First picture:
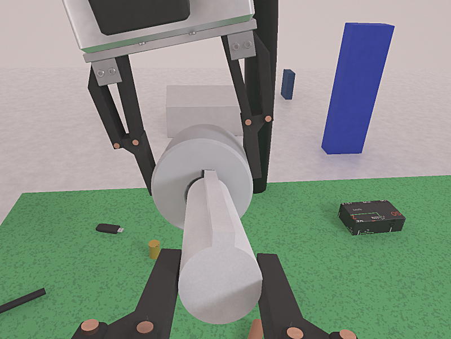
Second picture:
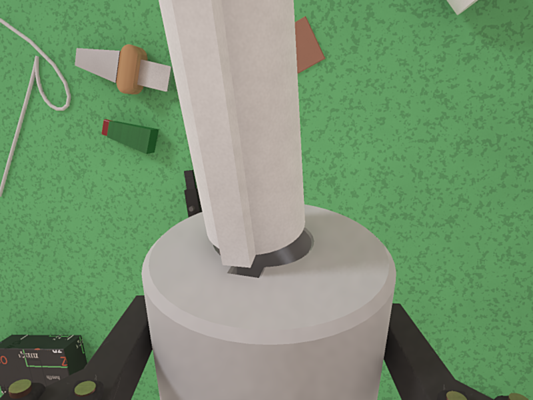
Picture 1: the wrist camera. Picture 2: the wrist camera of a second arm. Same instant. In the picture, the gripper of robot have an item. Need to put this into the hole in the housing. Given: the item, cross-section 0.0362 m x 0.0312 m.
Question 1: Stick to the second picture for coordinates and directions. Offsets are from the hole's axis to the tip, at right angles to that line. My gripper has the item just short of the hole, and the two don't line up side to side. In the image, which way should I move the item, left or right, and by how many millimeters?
Right, 2.4 mm

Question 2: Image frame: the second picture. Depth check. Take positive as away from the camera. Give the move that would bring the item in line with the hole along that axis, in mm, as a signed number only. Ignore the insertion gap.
+1.1

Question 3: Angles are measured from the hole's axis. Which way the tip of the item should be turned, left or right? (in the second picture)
It should be turned to the left.

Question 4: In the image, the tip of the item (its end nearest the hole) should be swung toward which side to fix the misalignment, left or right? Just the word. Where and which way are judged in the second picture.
left

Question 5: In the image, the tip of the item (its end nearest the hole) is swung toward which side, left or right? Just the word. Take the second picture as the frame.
right

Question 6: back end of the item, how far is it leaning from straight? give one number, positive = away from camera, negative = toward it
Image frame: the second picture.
-7.0°
